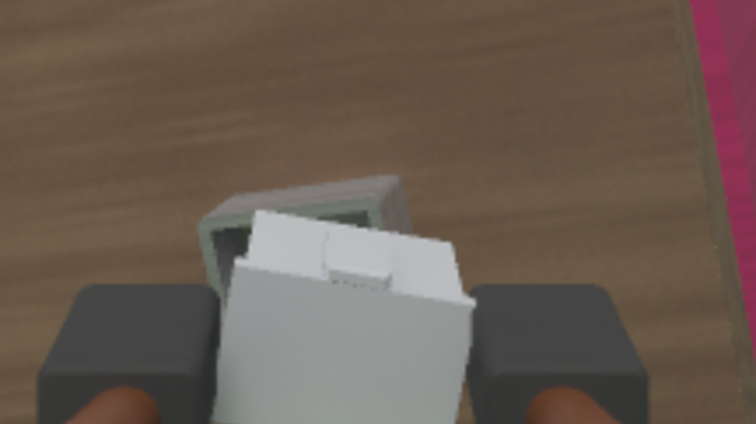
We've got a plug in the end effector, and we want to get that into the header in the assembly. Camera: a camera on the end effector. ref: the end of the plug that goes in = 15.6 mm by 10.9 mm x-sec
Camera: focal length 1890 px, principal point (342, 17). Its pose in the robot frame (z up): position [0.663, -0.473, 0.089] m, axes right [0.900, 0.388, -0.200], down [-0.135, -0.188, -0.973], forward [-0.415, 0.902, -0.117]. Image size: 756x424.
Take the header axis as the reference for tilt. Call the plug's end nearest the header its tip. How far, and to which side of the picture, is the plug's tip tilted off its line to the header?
17° to the left
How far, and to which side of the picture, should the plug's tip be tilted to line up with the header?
17° to the right
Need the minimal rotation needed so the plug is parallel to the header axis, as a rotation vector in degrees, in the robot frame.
[-1, 0, -17]
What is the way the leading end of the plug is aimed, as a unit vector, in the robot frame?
[-0.39, 0.92, 0.01]
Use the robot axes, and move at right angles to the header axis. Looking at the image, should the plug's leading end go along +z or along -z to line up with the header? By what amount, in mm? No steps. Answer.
-z, 5 mm
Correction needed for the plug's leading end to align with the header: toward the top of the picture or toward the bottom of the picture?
down
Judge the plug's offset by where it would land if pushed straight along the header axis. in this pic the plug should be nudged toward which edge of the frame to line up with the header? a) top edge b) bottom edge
b
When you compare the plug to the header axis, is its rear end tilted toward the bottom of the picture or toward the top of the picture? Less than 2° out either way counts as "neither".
up
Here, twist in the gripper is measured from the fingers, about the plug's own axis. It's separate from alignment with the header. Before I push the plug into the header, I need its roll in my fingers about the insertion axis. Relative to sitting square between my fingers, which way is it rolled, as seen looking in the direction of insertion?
Clockwise
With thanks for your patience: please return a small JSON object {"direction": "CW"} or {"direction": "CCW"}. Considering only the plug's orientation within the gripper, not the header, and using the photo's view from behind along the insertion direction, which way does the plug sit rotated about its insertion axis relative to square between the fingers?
{"direction": "CW"}
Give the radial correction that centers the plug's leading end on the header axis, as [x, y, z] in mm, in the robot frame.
[-13.3, -1.3, -5.3]
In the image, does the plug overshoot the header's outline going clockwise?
Yes.
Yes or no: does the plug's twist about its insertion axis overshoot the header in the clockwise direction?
Yes
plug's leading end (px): (341, 291)
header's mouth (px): (299, 277)
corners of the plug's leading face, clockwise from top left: (256, 208), (451, 242), (426, 373), (233, 340)
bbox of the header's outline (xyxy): [210, 210, 390, 342]
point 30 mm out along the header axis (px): (179, 392)
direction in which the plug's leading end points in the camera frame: [0.00, -0.13, 0.99]
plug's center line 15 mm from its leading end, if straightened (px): (279, 356)
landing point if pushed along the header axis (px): (423, 206)
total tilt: 17°
